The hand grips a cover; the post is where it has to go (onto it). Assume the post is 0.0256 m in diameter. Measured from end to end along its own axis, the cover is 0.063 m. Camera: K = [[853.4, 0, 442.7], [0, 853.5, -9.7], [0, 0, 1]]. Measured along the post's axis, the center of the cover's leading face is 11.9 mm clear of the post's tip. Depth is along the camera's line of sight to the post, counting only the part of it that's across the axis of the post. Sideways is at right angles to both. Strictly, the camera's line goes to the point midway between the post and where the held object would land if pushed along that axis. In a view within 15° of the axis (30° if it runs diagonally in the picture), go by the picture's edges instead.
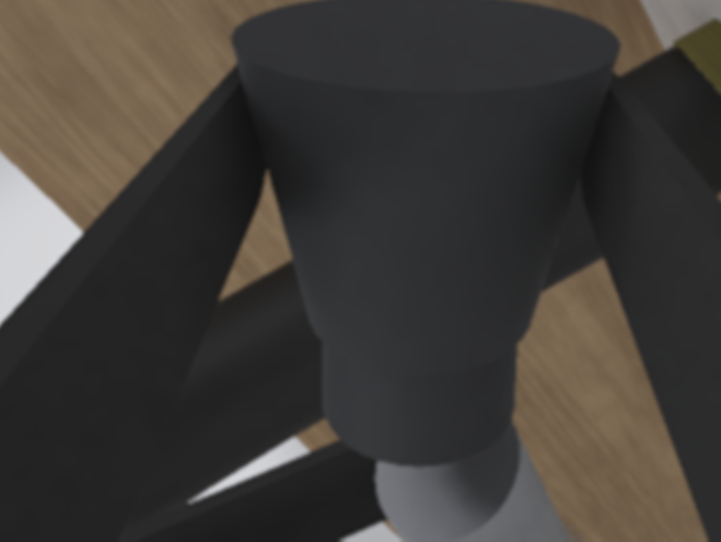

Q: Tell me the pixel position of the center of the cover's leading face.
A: [419, 396]

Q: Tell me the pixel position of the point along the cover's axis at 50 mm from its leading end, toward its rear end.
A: [425, 111]

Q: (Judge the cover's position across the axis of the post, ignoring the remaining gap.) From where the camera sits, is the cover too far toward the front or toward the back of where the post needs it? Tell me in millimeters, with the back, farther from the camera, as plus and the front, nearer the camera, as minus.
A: +4.4 mm

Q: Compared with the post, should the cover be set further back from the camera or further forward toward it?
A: Further forward

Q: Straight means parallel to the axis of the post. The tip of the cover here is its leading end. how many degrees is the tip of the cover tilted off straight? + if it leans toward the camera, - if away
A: +10°

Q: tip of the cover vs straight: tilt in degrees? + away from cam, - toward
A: -10°

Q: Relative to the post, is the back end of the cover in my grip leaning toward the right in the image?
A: Yes

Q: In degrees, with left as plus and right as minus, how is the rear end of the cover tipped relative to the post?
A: -26°

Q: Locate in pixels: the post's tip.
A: [446, 460]

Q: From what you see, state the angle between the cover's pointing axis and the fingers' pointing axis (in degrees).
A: 90°
